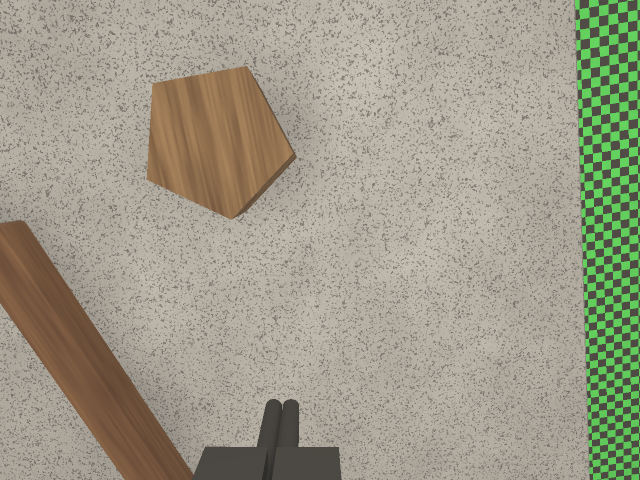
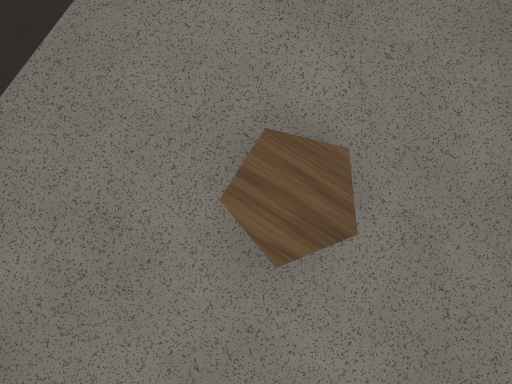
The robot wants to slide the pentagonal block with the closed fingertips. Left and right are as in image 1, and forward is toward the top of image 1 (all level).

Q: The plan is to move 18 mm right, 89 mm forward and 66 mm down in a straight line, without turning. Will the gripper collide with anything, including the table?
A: No
